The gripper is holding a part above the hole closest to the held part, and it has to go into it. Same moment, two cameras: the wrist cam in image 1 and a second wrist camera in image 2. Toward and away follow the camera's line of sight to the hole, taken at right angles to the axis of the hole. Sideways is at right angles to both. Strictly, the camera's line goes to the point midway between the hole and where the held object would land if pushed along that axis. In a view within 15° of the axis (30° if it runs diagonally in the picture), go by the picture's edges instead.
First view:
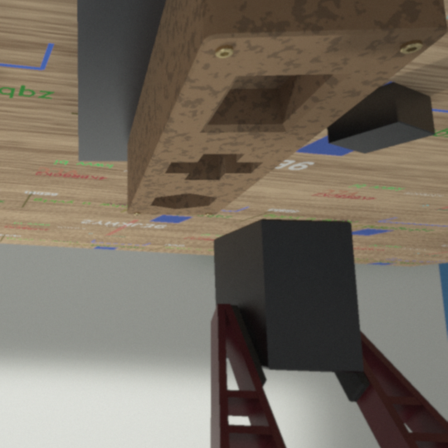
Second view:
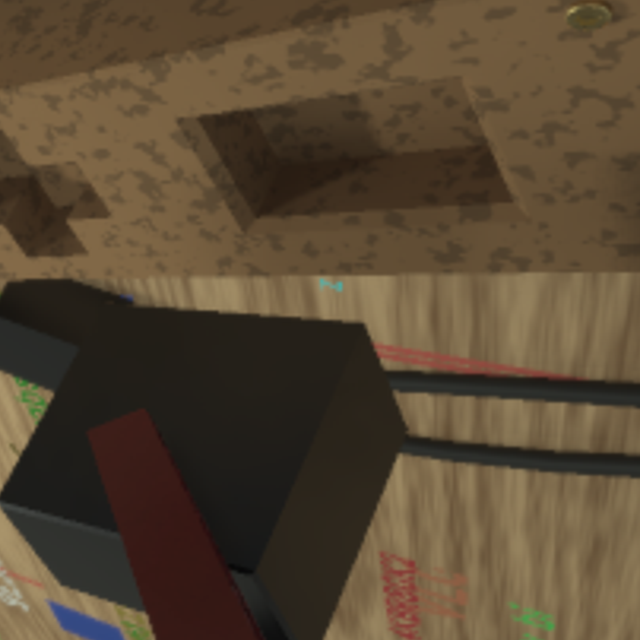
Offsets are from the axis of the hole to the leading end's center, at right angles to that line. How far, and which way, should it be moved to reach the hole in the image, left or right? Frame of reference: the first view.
1 mm left

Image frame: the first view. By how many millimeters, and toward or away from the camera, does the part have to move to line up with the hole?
1 mm toward the camera.

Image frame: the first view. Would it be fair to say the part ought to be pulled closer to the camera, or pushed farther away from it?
pulled

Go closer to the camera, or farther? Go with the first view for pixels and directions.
Closer.
